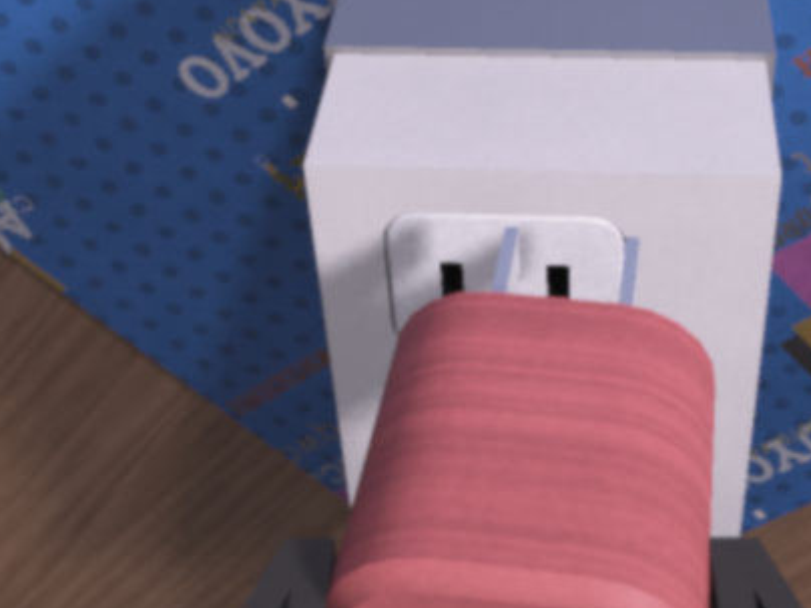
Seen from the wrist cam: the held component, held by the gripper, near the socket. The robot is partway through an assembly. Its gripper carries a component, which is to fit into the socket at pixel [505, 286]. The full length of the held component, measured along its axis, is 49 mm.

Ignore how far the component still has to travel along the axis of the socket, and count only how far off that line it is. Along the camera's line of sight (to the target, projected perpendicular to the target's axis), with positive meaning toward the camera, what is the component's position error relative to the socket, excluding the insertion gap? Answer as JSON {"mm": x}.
{"mm": 17.0}
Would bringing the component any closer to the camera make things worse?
Yes
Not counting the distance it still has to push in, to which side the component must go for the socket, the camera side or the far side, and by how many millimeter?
To the far side, 17.0 mm.
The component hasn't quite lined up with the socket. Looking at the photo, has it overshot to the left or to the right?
It has overshot to the right.
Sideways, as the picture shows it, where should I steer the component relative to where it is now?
Further left
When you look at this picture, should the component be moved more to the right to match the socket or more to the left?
left
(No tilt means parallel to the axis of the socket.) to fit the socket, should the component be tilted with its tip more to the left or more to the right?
left
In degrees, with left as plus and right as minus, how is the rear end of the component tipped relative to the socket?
+4°
